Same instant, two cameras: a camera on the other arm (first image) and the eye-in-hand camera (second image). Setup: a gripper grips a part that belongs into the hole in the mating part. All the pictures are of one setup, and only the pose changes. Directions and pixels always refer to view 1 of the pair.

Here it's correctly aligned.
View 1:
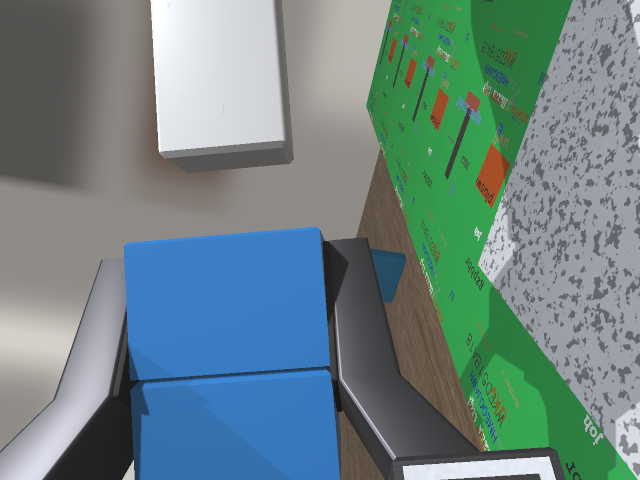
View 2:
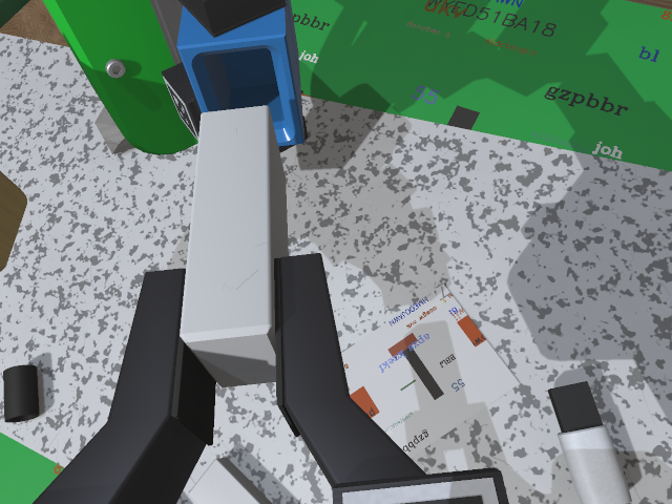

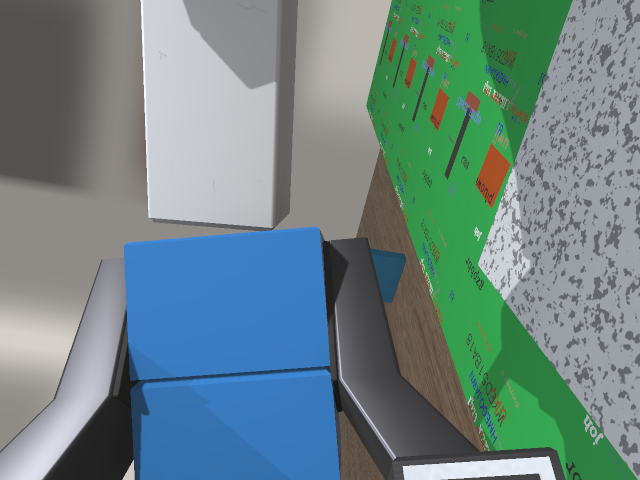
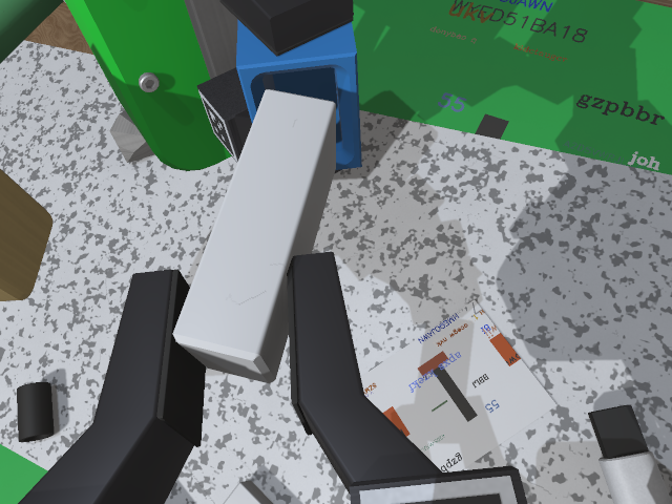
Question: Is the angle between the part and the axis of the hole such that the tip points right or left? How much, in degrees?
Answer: 4 degrees left
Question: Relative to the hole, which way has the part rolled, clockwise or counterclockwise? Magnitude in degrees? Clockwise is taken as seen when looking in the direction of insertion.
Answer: 5 degrees clockwise
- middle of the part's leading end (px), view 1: [223, 220]

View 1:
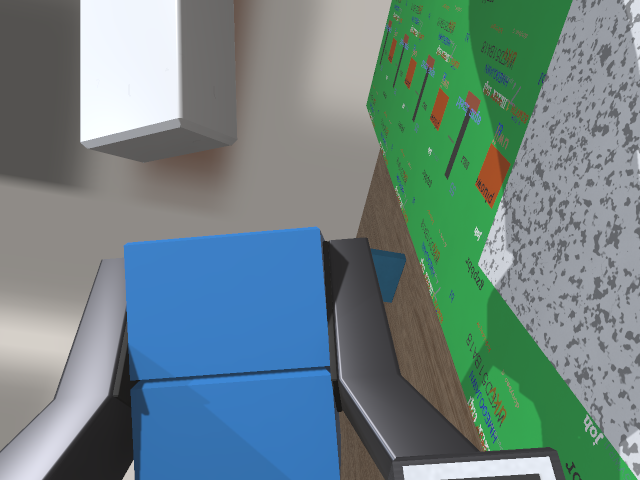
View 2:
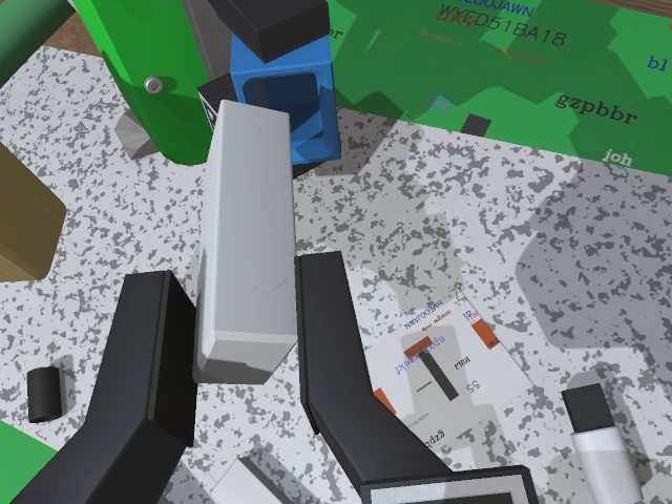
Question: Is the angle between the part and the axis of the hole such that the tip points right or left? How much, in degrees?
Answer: 2 degrees left
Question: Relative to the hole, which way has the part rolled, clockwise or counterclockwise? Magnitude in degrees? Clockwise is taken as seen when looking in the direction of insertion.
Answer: 25 degrees clockwise
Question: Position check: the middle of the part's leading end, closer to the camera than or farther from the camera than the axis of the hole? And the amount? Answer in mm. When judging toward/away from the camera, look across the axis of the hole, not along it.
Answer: 5.2 mm closer
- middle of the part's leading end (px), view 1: [159, 147]
